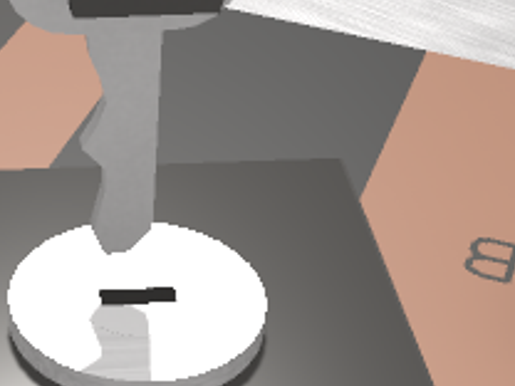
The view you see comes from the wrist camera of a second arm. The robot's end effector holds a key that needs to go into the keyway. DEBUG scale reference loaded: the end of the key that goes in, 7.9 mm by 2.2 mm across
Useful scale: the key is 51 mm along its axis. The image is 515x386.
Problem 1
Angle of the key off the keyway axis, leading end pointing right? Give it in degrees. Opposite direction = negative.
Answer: 0

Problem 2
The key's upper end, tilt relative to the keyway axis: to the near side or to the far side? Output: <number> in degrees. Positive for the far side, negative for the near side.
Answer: 0

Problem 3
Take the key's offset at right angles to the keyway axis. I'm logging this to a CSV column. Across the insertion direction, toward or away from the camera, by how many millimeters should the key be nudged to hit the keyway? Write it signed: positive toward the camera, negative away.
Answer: 2
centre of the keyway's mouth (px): (138, 296)
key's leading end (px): (114, 247)
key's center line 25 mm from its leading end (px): (120, 46)
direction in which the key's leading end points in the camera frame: [-0.05, 0.80, 0.59]
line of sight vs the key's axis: 54°
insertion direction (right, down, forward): [-0.06, 0.80, 0.60]
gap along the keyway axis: 5 mm
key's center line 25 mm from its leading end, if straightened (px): (122, 48)
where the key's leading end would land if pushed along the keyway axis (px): (112, 283)
